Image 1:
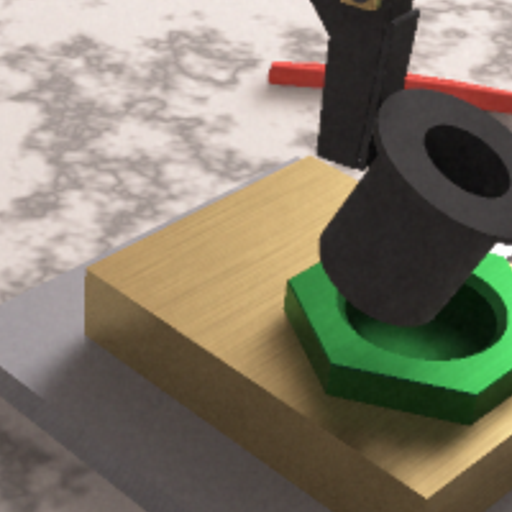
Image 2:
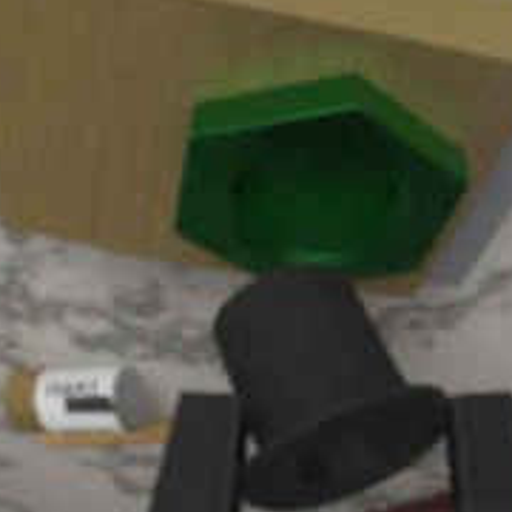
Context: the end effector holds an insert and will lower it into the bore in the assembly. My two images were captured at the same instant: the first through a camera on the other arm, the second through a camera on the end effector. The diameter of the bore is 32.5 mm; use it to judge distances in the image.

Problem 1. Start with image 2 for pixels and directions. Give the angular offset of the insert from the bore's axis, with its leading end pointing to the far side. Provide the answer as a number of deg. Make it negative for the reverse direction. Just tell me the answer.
6
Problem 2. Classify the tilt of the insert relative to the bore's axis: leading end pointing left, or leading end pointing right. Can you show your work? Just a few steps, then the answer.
Leading end at (283, 313)
30 mm back along its center line: (346, 446)
If it were straight, that would be at (275, 462)
The difference has a component of 70.1 px right
At about 5.99 px/mm, that's 70.1 / 5.99 = 11.7 mm
Its tail end leans asin(11.7 / 30) = 23° that way, so its leading end points left
Final answer: left
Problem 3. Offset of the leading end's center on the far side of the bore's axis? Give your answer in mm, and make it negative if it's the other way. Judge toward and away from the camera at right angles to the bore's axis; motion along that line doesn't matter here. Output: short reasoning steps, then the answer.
Image 2: leading end at (283, 313), bore at (314, 213)
Image 1: leading end at (380, 271), bore at (422, 306)
Let g be the gap along the axis, d the offset away from image 2's camera, and s the offset to the right in image 2
s ≈ -4.9 mm
In image 2 it looks 19.2 mm out along the axis: 0.8 g + 0.6 d + 0.01 s = 19.2
In image 1 it looks 5.4 mm out along the axis: 0.81 g - 0.55 d - 0.22 s = 5.4
Solving: g = 14.2 mm, d = 13.1 mm
Final answer: 13.1
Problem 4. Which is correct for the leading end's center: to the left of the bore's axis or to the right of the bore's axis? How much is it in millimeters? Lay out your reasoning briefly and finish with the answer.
Leading end at (283, 313), bore at (314, 213)
Gap along the axis ≈ 14.2 mm
Pushed straight in, it lands at (287, 251)
Its miss has a component of 25.7 px left
Scale that way ≈ 5.2 px/mm
Offset = 25.7 / 5.2 = 4.9 mm
Final answer: 4.9 mm left
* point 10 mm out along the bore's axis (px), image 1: (429, 267)
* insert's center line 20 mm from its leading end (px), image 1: (432, 205)
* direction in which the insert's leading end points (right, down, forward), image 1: [-0.41, 0.62, 0.67]
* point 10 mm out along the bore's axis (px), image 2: (313, 257)
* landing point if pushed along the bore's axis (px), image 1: (371, 327)
